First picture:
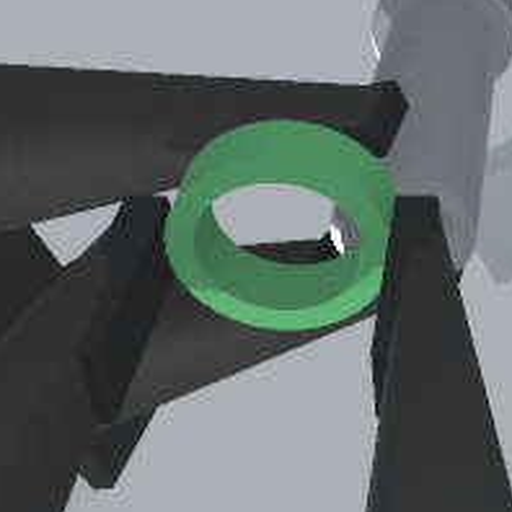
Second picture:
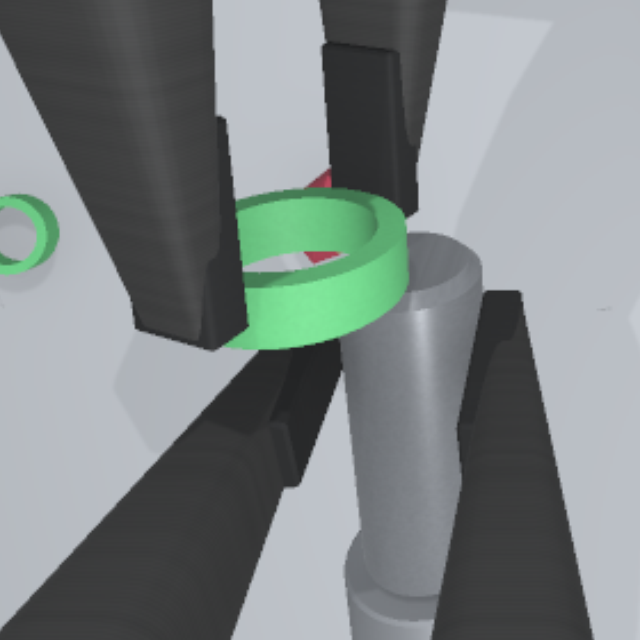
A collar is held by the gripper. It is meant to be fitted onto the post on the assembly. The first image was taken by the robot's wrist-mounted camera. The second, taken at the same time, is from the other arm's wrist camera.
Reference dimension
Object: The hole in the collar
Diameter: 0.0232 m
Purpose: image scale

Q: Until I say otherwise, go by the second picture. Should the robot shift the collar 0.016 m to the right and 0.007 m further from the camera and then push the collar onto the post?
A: Not yet. Tilt the collar's back end 2.1° nearer to the camera, pivoting on its leading end. Then make that move, and guide it straight on.
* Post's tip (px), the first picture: x=401, y=241
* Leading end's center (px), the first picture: x=292, y=205
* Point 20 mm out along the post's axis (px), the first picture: x=380, y=348
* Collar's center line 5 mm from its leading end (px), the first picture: x=285, y=229
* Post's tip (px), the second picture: x=408, y=260
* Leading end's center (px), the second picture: x=296, y=288
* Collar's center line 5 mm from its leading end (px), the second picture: x=293, y=256
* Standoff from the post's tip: 0.002 m
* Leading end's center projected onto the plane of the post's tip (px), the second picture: x=298, y=300
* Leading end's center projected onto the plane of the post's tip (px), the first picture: x=295, y=196
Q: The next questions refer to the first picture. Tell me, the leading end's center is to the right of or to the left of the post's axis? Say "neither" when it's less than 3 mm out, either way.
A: Left
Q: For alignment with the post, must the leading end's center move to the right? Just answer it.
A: Yes
